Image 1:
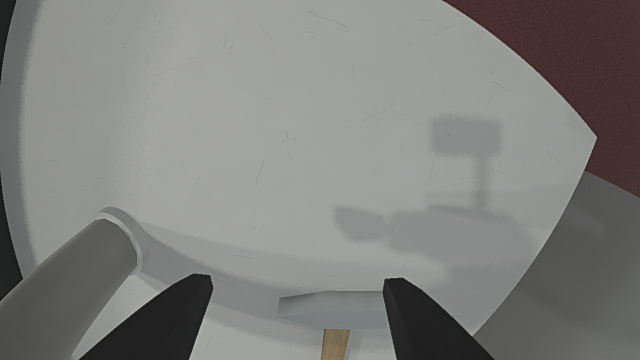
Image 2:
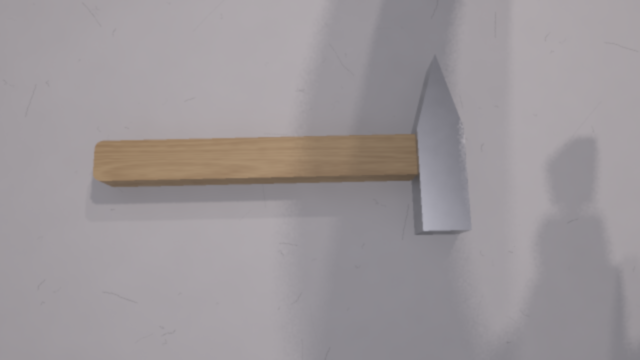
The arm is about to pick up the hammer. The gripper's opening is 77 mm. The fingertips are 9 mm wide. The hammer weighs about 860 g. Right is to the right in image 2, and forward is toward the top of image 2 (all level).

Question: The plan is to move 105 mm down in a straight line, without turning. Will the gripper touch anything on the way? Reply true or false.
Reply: false
